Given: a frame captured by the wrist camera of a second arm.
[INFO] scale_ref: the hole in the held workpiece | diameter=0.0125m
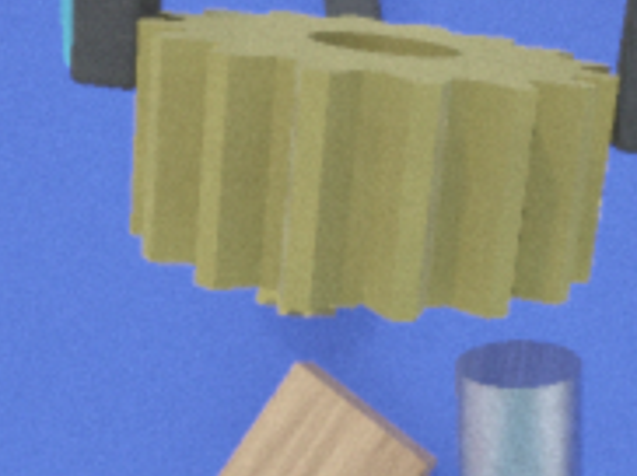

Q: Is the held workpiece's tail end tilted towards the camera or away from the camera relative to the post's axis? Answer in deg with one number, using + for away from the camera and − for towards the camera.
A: 1
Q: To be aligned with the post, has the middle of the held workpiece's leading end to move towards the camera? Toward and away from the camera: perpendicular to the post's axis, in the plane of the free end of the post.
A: no
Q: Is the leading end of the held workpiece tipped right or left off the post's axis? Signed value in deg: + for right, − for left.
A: -8
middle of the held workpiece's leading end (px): (365, 244)
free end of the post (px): (519, 363)
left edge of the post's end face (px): (455, 365)
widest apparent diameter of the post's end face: 128 px
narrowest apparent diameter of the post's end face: 49 px
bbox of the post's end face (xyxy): [455, 339, 582, 388]
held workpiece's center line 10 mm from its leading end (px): (377, 126)
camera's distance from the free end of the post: 11.3 cm
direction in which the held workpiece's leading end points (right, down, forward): [-0.12, 0.95, 0.27]
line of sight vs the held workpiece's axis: 74°
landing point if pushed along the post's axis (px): (372, 380)
